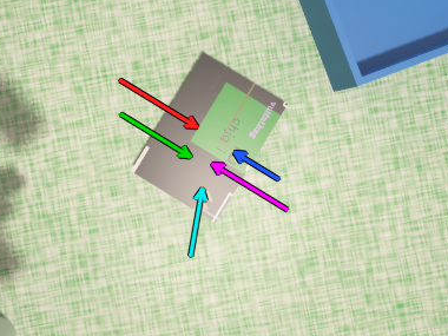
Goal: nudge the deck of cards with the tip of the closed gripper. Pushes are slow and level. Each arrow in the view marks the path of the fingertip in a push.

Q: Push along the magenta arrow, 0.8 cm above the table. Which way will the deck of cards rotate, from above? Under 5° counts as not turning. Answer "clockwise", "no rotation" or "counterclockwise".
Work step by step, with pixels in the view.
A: The push goes from [286, 209] to [213, 164].
In the view, it goes mostly left.
The center of mass is at [209, 136].
The push's line passes below the center of mass.
Pushing left, below the center of mass, turns it clockwise.
Answer: clockwise
